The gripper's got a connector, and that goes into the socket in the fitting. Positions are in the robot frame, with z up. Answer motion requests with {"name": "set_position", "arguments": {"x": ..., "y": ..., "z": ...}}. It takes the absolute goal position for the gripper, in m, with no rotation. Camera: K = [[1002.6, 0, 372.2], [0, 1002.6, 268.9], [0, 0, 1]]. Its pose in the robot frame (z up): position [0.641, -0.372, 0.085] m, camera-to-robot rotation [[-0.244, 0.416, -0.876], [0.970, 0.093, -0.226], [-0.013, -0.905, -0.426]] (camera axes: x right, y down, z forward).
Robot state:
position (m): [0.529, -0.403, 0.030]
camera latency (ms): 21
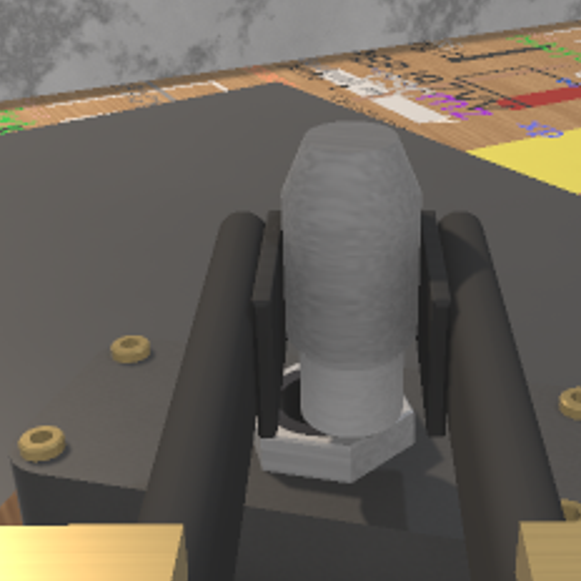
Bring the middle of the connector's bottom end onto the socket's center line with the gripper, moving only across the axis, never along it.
{"name": "set_position", "arguments": {"x": 0.521, "y": -0.409, "z": 0.030}}
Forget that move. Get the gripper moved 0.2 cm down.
{"name": "set_position", "arguments": {"x": 0.529, "y": -0.403, "z": 0.028}}
